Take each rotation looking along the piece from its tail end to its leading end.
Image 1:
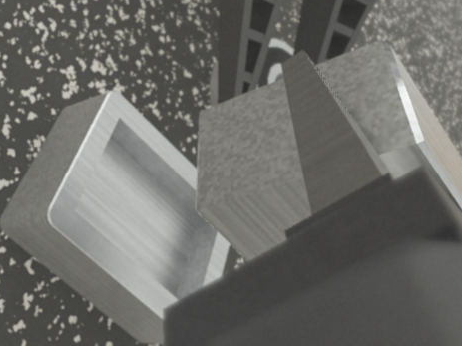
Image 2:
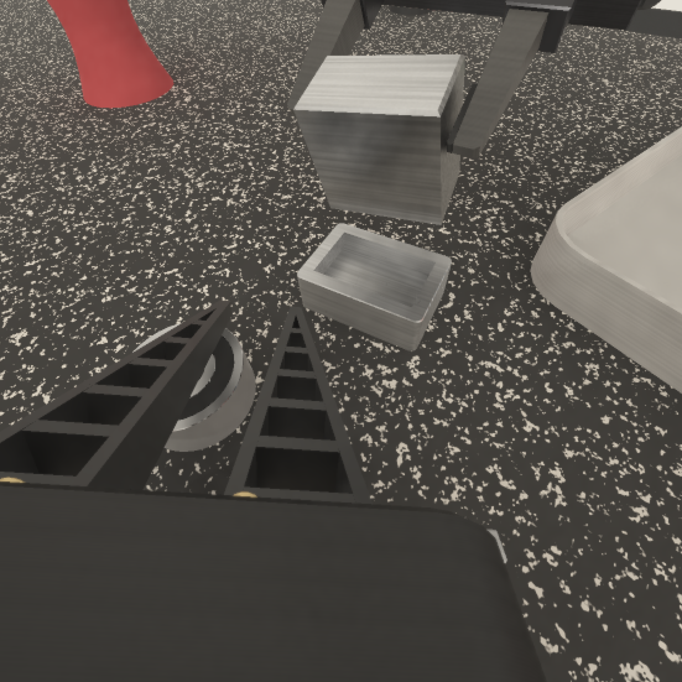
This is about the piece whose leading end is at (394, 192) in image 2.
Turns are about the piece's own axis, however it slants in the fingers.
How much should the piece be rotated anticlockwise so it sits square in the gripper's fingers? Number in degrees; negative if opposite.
-5.4
